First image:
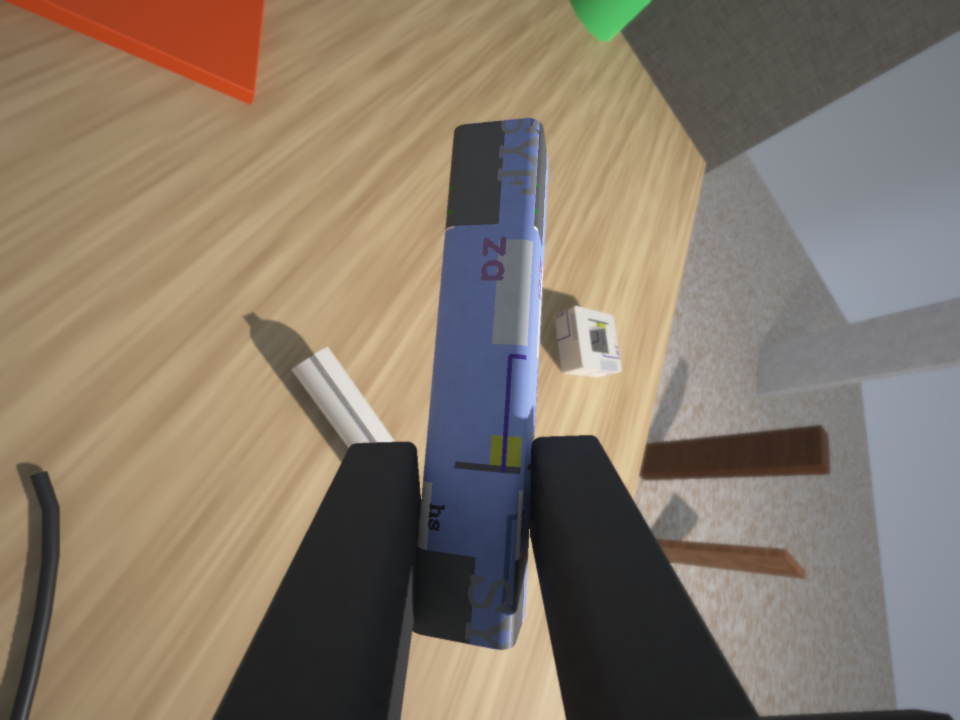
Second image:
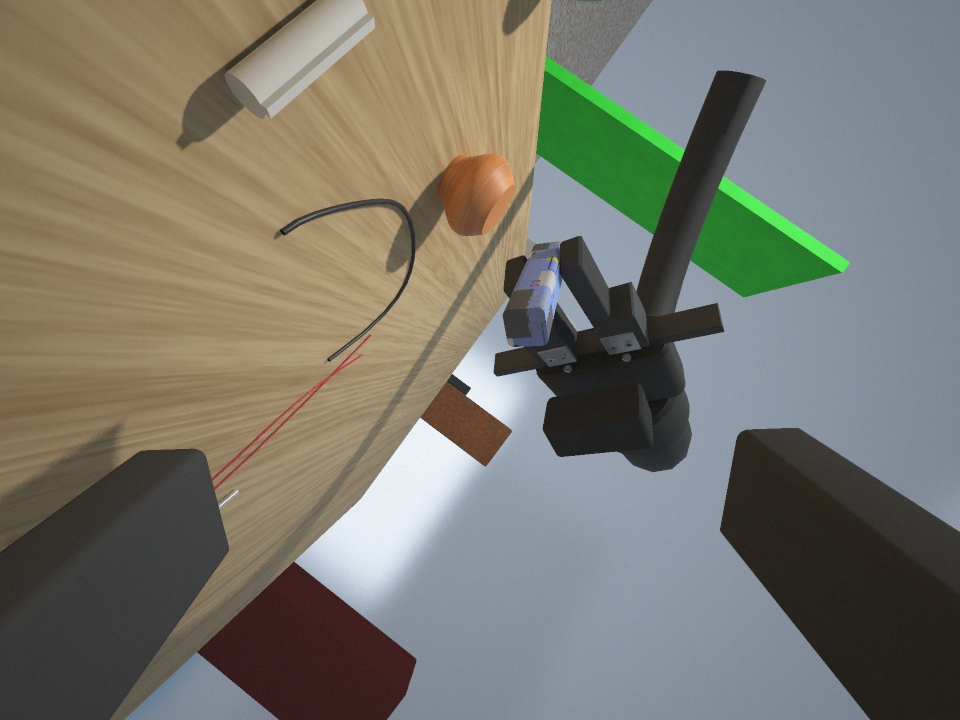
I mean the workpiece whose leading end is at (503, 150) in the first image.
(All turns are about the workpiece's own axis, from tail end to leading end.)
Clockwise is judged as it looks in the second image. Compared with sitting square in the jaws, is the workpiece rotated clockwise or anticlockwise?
Clockwise
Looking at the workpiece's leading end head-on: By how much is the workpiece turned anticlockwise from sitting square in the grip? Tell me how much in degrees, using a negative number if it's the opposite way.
-14.1
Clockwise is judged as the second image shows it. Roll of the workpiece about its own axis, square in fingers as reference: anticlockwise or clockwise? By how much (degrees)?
14.1 deg clockwise
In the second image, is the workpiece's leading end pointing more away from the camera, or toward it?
Toward
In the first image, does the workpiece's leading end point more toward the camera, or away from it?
Away
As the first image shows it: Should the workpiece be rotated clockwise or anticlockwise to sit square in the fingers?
Clockwise
